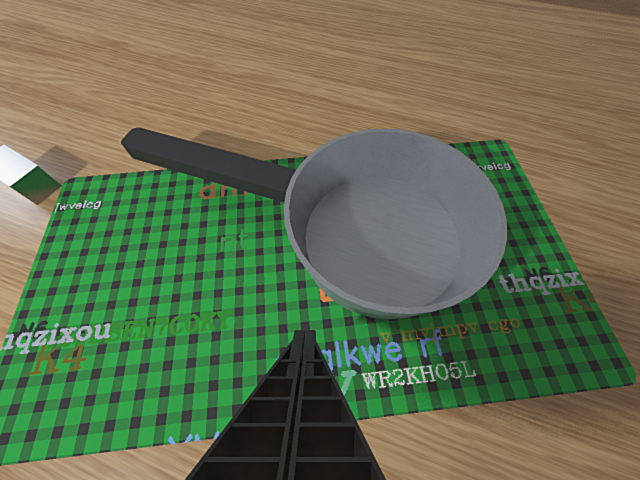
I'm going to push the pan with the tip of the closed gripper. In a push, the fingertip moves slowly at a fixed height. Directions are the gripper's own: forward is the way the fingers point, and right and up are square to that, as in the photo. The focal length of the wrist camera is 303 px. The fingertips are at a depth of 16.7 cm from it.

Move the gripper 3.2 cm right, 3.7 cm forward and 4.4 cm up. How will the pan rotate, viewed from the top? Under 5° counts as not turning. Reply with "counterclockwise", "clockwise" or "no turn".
no turn

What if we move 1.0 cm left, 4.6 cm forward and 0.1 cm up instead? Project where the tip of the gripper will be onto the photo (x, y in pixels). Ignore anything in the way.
[294, 305]

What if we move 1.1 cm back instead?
[304, 351]

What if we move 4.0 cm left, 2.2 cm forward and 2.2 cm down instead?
[245, 354]

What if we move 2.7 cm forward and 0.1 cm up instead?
[307, 317]

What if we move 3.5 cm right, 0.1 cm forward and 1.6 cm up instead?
[369, 312]

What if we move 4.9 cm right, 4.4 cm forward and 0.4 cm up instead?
[379, 301]

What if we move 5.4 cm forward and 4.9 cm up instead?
[308, 235]

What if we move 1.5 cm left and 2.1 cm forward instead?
[283, 323]
